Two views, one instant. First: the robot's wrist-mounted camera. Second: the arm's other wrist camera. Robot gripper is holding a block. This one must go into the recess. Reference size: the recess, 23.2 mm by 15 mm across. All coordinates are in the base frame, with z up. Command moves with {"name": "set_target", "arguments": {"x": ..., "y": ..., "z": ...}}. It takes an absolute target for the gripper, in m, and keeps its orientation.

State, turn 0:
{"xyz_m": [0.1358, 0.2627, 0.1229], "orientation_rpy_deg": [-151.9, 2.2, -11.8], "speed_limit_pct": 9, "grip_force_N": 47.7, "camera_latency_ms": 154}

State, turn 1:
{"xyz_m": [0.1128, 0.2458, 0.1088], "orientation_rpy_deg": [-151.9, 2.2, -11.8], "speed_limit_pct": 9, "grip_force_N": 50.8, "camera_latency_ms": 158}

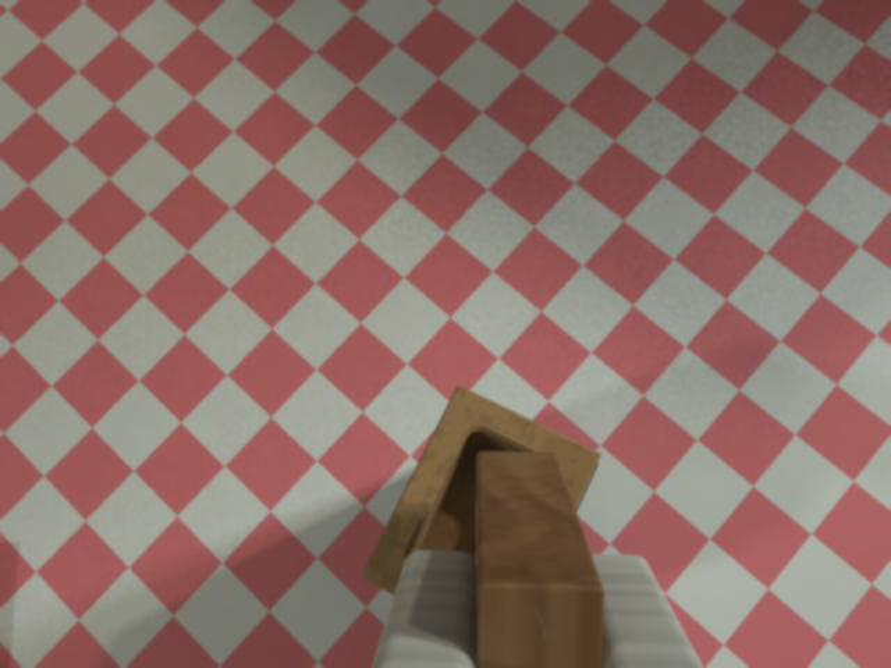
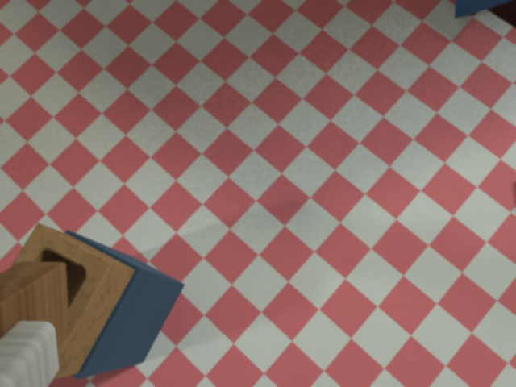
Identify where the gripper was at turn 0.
[0.1358, 0.2627, 0.1229]

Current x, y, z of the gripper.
[0.1128, 0.2458, 0.1088]
